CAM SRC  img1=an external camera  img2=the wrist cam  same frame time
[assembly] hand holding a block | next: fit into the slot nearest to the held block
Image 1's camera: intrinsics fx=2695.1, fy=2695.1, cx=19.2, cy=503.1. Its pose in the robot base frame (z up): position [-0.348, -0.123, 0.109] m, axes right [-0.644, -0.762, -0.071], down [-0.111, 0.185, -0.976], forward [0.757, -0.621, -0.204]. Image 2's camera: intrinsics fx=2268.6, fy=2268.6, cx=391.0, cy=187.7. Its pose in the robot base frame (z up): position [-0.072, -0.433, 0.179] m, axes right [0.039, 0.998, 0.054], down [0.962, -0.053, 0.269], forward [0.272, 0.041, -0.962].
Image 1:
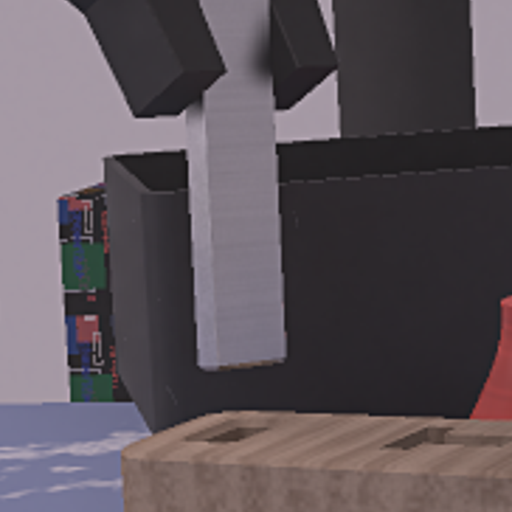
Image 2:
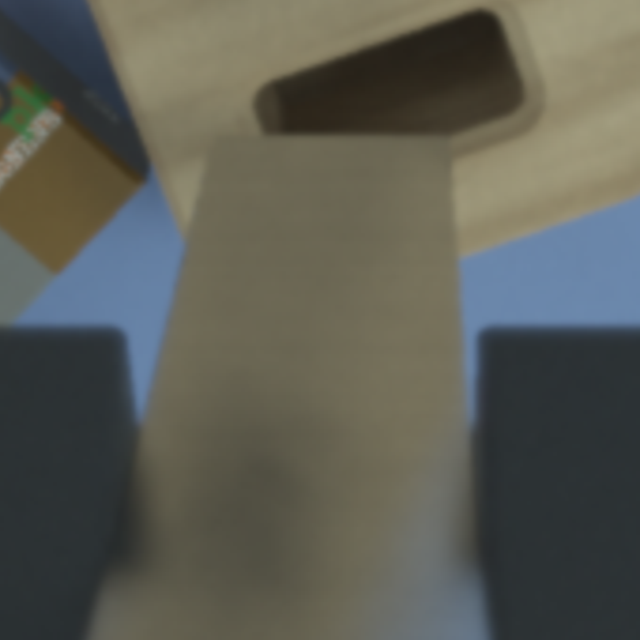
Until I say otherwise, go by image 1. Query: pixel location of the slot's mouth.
(234, 430)
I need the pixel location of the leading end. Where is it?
(242, 366)
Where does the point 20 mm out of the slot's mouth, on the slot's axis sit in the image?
(227, 309)
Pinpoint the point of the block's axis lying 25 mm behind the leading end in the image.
(235, 213)
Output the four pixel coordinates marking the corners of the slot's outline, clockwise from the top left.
(185, 439), (239, 418), (282, 420), (229, 441)
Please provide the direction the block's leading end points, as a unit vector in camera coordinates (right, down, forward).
[0.06, 0.99, 0.13]
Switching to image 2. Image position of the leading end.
(331, 169)
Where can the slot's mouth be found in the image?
(390, 103)
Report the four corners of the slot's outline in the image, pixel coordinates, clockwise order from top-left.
(245, 93), (497, 4), (534, 112), (285, 200)
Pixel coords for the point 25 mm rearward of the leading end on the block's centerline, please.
(319, 313)
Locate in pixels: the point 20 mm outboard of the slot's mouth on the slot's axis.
(408, 180)
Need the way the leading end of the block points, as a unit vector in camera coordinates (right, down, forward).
[0.00, -0.32, 0.95]
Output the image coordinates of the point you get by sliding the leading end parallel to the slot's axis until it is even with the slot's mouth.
(327, 132)
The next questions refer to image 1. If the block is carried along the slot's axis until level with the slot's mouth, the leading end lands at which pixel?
(245, 424)
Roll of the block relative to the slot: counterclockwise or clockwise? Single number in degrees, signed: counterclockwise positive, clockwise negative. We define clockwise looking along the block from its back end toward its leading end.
-19
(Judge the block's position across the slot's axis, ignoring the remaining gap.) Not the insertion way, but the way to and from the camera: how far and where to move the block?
4.4 mm closer to the camera
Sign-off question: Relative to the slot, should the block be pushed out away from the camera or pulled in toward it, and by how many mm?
In toward the camera, 4.4 mm
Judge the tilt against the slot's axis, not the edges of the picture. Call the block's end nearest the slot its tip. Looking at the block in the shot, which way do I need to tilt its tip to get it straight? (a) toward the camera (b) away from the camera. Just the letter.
b
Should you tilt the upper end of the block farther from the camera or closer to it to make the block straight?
closer
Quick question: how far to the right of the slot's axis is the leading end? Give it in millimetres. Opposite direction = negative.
+1.9
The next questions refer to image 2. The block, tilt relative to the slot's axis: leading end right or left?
right
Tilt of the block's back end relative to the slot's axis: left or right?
left
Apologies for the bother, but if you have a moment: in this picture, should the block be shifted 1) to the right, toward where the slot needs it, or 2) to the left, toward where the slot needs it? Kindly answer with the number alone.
1
